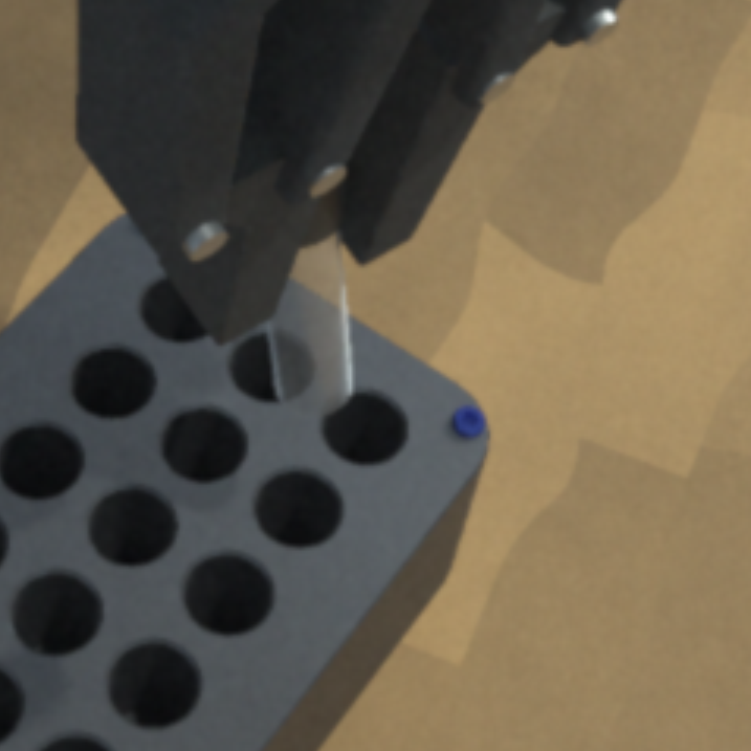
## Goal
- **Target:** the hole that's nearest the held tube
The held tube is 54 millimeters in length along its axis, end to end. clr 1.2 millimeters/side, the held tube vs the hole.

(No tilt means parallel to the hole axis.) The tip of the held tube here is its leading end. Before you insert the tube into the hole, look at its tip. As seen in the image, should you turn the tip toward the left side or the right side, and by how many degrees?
The left side, 9 degrees
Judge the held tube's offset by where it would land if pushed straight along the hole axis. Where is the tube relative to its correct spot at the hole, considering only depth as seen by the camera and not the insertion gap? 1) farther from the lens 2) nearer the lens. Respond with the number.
2
